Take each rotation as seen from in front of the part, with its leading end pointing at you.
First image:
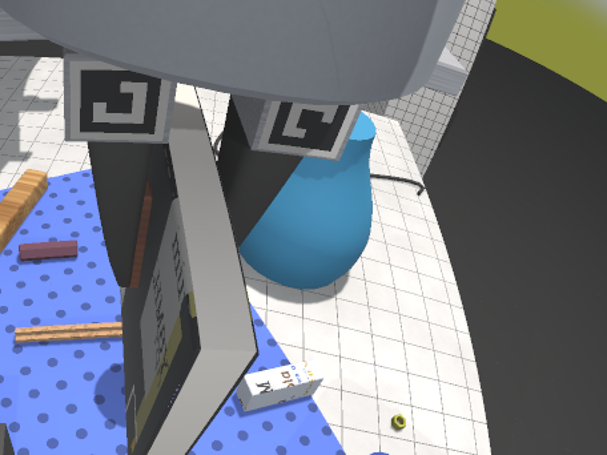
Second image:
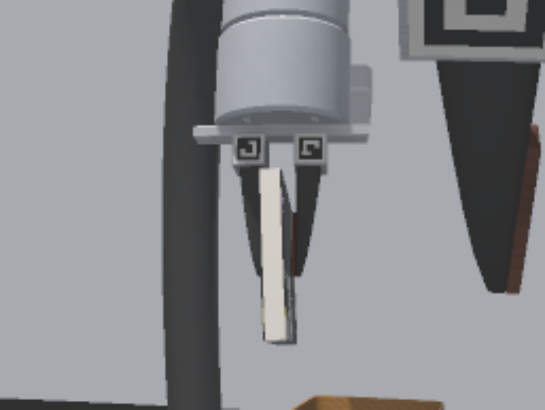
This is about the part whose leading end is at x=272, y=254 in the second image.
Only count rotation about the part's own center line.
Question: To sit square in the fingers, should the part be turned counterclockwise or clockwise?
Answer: Clockwise
